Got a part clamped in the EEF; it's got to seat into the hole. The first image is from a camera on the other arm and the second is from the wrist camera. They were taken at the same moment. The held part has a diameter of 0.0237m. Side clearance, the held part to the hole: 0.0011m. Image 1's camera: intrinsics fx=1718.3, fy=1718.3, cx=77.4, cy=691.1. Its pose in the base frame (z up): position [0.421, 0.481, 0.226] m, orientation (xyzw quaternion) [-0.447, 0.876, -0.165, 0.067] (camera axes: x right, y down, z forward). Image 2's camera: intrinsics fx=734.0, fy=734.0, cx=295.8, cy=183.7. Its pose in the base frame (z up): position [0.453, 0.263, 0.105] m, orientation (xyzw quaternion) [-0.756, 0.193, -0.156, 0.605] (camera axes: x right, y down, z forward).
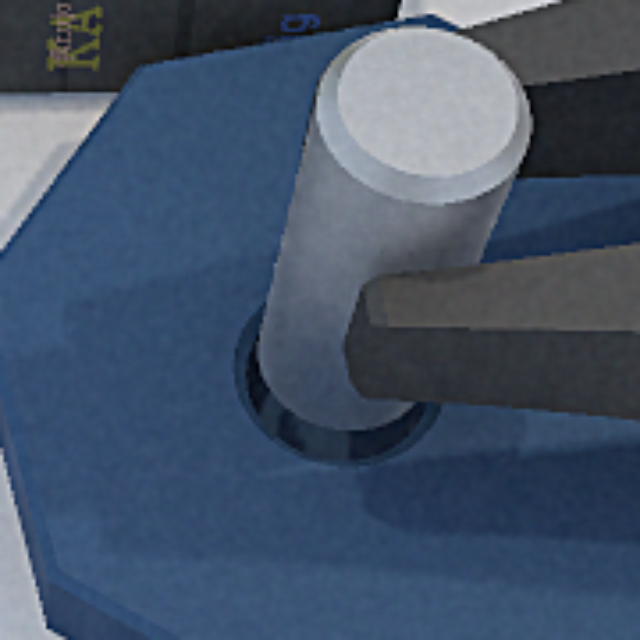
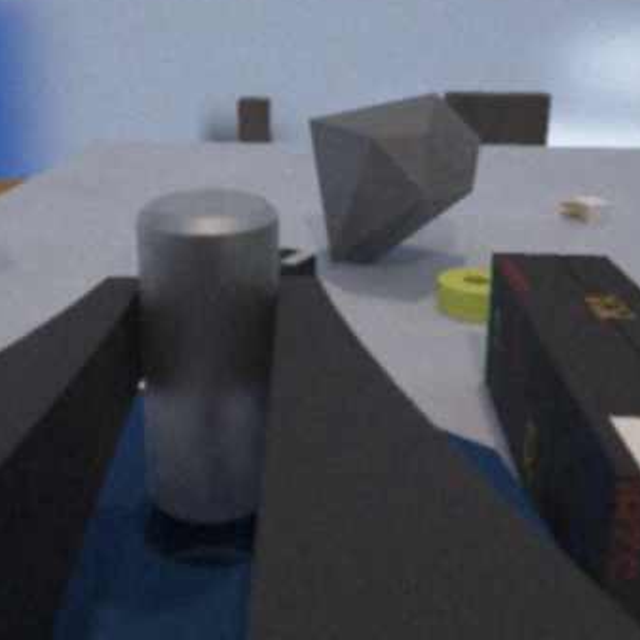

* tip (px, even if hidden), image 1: [341, 361]
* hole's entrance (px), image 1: [340, 371]
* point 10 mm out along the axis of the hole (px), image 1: [353, 332]
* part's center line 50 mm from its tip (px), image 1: [421, 121]
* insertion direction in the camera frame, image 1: [-0.03, 0.35, 0.94]
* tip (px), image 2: [214, 487]
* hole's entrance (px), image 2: [218, 508]
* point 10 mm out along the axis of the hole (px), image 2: [217, 458]
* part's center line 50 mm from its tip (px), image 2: [208, 222]
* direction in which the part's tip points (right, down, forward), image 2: [0.00, 0.98, 0.22]
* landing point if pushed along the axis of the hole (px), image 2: [215, 506]
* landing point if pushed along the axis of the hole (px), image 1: [336, 376]

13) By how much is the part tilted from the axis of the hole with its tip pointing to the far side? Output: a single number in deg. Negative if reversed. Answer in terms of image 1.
0.0

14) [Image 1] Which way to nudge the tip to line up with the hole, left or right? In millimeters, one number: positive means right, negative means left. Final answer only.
0

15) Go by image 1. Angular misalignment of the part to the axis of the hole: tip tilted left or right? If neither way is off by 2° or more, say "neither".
neither
